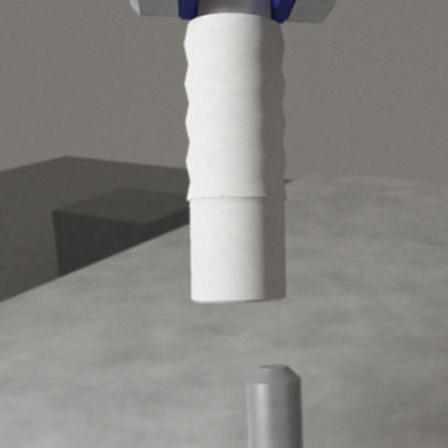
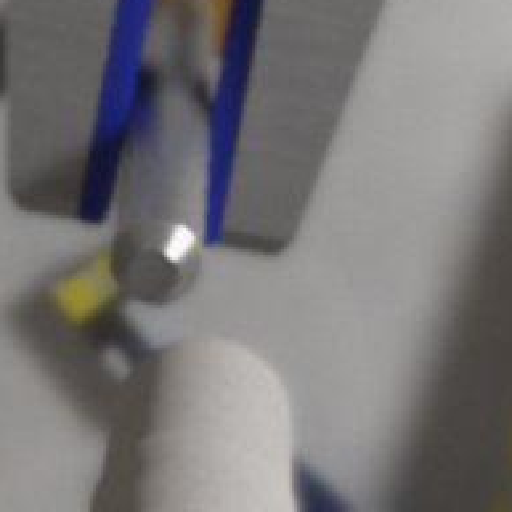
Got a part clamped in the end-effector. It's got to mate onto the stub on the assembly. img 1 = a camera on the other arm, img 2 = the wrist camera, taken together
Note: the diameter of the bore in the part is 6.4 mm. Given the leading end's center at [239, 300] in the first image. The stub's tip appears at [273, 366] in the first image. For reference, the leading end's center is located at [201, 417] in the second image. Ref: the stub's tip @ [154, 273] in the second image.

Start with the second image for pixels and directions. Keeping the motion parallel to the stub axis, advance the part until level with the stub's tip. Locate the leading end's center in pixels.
[204, 360]
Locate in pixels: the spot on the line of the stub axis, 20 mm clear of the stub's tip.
[137, 438]
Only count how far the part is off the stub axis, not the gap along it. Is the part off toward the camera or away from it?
away
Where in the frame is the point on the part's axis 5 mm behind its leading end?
[197, 461]
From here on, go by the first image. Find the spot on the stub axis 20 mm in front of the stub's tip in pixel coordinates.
[266, 183]
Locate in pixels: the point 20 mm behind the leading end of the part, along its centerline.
[236, 127]
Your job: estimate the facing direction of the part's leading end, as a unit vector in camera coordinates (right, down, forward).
[0.02, 1.00, 0.00]
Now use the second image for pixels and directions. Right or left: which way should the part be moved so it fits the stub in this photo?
left
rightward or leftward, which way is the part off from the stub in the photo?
rightward
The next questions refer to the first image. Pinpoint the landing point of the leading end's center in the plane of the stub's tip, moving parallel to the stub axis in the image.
[241, 361]
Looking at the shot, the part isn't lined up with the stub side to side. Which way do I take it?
Right
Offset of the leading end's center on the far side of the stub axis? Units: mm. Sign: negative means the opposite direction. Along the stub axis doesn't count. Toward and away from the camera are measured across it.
5.8
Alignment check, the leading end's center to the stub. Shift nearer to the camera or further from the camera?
Nearer
